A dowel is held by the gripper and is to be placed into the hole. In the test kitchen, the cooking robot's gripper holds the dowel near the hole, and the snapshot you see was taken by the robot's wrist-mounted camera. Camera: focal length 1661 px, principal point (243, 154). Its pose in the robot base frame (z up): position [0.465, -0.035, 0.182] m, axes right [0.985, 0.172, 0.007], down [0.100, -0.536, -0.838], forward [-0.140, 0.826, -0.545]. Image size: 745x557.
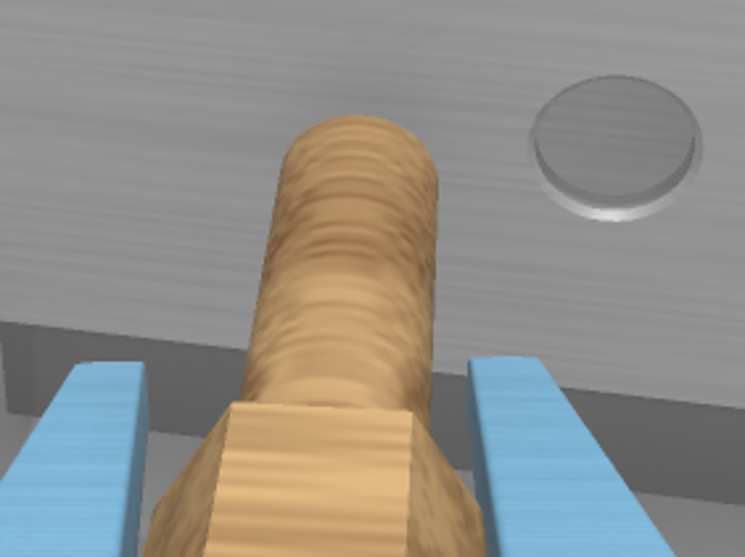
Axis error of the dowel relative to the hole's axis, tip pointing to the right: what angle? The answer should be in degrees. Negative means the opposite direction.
-3
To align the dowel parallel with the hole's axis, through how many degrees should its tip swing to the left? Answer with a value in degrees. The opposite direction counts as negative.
-3
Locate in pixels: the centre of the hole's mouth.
(614, 150)
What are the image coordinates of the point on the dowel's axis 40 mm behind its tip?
(322, 522)
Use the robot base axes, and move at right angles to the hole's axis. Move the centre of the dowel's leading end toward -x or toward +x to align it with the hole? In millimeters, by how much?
+x, 21.4 mm
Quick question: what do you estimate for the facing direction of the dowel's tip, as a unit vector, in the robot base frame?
[-0.06, 1.00, 0.00]
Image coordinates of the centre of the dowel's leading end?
(358, 182)
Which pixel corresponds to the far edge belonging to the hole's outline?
(605, 214)
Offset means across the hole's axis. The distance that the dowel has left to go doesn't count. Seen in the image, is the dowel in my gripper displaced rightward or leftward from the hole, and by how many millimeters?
Leftward, 21.4 mm
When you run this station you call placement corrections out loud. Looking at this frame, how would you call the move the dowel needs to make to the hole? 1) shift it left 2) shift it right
2
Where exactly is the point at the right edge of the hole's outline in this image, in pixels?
(694, 157)
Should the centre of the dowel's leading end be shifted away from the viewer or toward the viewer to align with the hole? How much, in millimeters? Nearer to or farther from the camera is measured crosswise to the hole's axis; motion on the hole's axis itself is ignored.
Toward, 0.3 mm
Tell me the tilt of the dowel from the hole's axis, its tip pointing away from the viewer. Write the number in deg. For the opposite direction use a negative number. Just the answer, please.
0
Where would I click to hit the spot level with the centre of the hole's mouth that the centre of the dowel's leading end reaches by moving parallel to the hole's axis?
(369, 130)
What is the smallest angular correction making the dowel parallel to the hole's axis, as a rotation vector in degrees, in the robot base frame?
[0, 0, -3]
